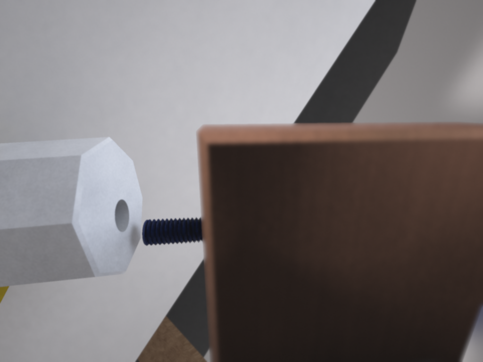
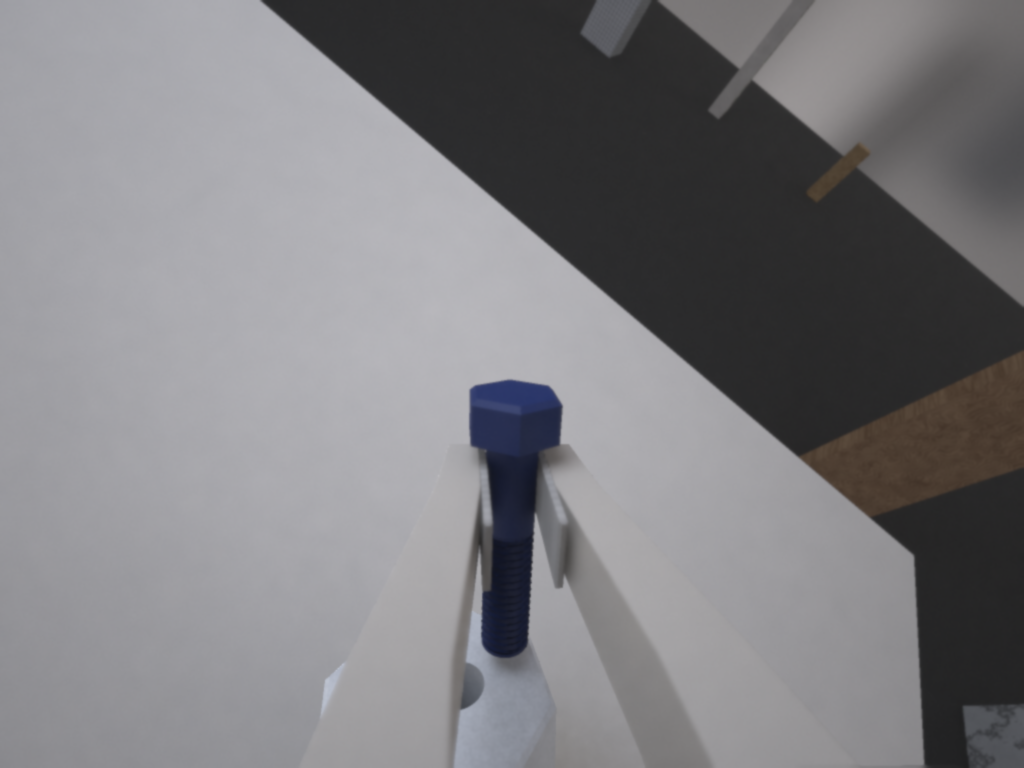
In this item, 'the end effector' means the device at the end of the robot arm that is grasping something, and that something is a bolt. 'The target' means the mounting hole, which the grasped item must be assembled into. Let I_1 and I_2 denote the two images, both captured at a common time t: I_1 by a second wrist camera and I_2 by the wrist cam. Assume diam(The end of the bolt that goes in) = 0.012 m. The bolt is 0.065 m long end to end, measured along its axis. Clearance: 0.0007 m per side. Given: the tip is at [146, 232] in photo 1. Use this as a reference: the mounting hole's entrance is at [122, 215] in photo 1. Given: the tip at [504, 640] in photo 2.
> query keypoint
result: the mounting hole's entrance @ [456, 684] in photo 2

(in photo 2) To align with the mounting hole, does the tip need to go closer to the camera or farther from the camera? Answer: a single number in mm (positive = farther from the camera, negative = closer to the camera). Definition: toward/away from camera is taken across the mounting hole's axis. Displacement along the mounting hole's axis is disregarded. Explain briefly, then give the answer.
Photo 2: tip at [504, 640], mounting hole at [456, 684]
Photo 1: tip at [146, 232], mounting hole at [122, 215]
Let g be the gap along the axis, d the offset away from photo 2's camera, and s the offset to the right in photo 2
s ≈ 12.0 mm
In photo 2 it looks 8.0 mm out along the axis: 0.67 g + 0.74 d - 0.05 s = 8.0
In photo 1 it looks 9.4 mm out along the axis: 0.92 g + 0.36 d + 0.15 s = 9.4
Solving: g = 5.8 mm, d = 6.4 mm
=> -6.4

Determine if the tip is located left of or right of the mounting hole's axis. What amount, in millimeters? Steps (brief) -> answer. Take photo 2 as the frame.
Tip at [504, 640], mounting hole at [456, 684]
Gap along the axis ≈ 5.6 mm
Pushed straight in, it lands at [504, 658]
Its miss has a component of 49.5 px right
Scale that way ≈ 4.11 px/mm
Offset = 49.5 / 4.11 = 12.0 mm
=> right, 12.0 mm

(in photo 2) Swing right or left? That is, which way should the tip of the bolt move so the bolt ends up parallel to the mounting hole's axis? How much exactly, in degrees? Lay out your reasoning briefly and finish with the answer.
Tip at [504, 640]
50 mm back along its center line: [512, 456]
If it were straight, that would be at [501, 456]
The difference has a component of 10.6 px right
At about 4.54 px/mm, that's 10.6 / 4.54 = 2.3 mm
Its tail end leans asin(2.3 / 50) = 3° that way, so its tip points left
=> right, 3°

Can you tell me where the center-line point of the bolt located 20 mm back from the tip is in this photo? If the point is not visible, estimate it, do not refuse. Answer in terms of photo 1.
[190, 230]

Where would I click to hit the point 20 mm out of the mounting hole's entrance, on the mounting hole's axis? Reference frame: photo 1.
[171, 211]

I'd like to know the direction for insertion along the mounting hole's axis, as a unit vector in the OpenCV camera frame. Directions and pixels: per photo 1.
[-0.99, 0.08, -0.08]

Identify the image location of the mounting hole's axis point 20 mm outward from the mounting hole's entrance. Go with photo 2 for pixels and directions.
[452, 615]

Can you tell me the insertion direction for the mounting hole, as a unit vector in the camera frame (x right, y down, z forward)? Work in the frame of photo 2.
[0.01, 0.96, 0.29]

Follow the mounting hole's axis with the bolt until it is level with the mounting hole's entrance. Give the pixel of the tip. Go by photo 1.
[133, 233]
